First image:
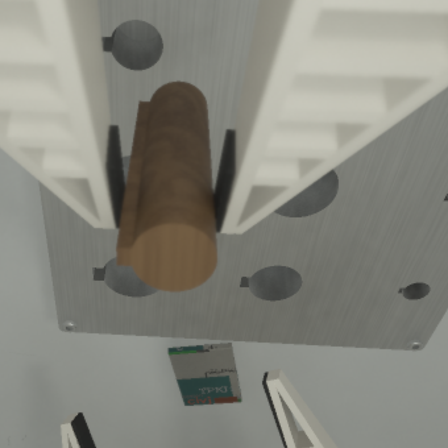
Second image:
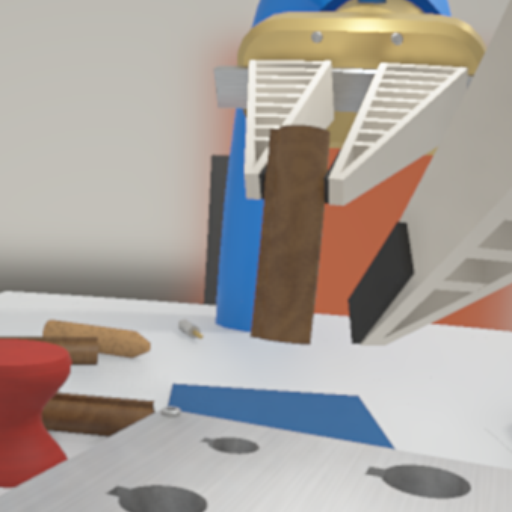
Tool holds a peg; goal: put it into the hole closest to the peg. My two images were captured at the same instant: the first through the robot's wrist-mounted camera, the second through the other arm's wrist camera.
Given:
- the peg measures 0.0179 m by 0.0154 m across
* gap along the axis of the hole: 34.4 mm
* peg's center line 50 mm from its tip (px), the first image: (175, 218)
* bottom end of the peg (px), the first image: (178, 109)
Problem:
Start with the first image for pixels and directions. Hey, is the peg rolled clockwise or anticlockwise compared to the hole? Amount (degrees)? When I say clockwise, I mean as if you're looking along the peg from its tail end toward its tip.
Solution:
anticlockwise, 1°
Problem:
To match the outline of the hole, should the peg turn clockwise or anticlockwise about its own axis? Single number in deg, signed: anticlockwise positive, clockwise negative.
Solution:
-1
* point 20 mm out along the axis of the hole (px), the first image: (131, 79)
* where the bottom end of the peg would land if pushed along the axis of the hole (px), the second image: (274, 453)
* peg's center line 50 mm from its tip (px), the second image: (301, 172)
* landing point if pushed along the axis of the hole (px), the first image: (180, 48)
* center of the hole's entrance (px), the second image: (233, 445)
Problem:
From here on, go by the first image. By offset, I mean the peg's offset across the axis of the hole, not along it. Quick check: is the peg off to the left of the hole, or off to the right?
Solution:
It's off to the right.
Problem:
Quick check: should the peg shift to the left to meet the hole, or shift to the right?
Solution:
It should shift to the left.
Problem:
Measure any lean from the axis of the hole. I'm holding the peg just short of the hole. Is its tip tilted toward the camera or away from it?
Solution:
Away from the camera.
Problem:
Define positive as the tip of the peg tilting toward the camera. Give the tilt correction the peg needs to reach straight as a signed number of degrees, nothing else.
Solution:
8
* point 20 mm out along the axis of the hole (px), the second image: (239, 382)
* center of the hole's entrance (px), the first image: (136, 45)
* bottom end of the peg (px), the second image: (284, 341)
